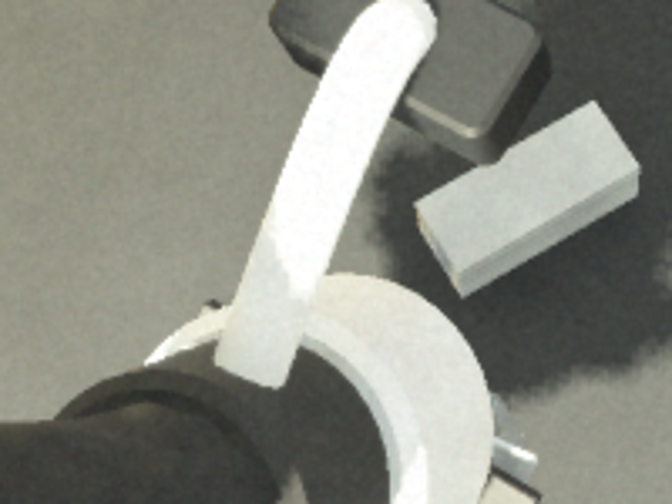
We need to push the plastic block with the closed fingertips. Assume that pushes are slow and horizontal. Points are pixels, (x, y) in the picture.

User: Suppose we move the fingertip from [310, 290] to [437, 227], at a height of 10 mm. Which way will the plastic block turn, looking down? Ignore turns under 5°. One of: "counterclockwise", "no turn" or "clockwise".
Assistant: no turn
